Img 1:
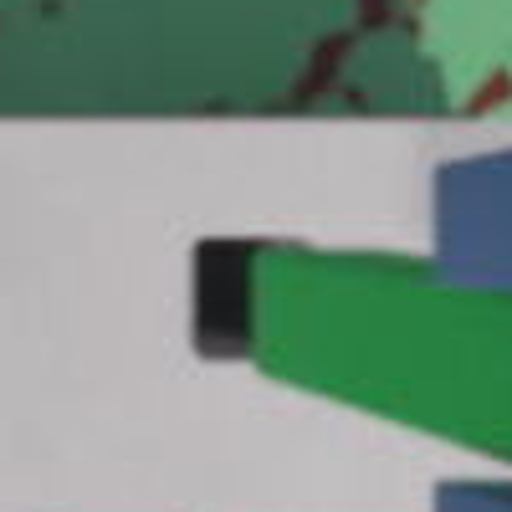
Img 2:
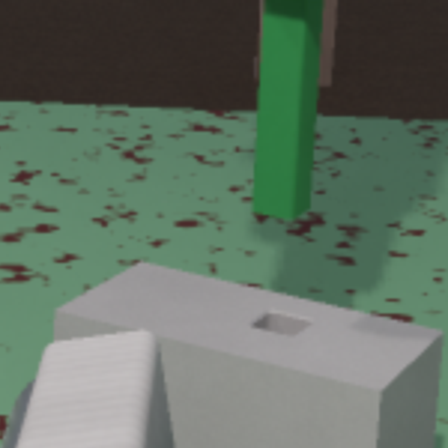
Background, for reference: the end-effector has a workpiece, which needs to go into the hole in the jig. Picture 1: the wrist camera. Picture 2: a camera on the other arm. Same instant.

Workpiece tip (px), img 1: x=318, y=312
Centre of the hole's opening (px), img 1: x=255, y=296
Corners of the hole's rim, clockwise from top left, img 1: x=193, y=235, x=317, y=235, x=316, y=358, x=193, y=358
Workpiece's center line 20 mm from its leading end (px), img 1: x=413, y=335
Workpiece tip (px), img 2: x=281, y=209
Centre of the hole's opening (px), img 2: x=281, y=322
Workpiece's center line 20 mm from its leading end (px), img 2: x=287, y=111
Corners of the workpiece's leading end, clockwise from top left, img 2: x=249, y=211, x=270, y=199, x=311, y=207, x=292, y=220
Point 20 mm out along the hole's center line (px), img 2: x=288, y=226
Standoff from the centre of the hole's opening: 23 mm
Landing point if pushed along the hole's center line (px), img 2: x=273, y=320
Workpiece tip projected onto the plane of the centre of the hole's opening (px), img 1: x=232, y=297
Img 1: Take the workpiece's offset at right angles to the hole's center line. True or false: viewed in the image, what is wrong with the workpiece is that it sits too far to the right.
False
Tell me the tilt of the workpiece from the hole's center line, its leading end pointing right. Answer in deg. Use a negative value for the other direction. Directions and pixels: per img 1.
0
